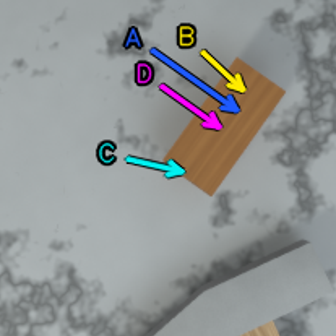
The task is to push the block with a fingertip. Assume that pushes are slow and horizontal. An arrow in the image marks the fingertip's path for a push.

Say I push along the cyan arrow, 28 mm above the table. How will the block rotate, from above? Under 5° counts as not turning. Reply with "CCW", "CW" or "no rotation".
CCW
